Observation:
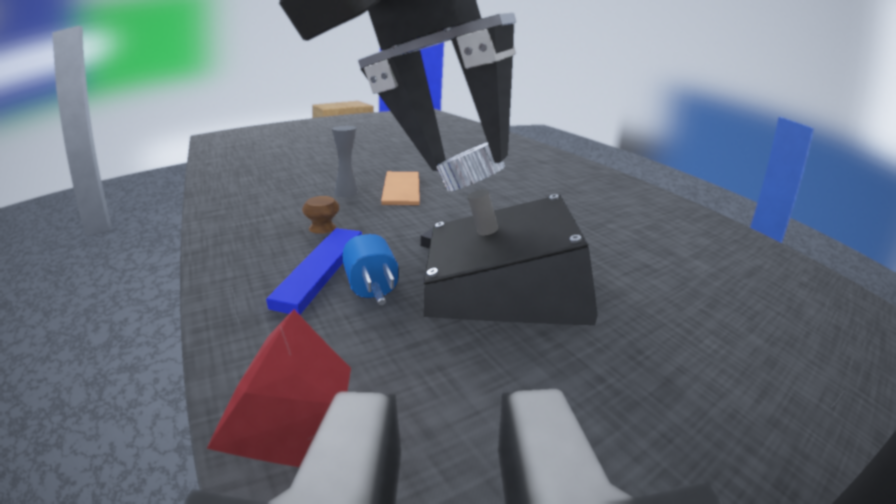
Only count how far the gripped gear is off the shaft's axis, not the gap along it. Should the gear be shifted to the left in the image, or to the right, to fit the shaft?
It should be shifted to the left.

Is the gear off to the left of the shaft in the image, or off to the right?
It's off to the right.

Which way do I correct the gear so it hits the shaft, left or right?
left

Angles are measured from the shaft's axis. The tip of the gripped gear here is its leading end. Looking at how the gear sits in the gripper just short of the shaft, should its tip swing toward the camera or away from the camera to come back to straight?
Its tip should swing 10° away from the camera.

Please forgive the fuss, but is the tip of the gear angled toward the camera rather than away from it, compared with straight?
Yes

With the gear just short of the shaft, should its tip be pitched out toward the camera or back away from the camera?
Back away from the camera

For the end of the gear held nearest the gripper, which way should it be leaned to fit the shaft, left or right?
right
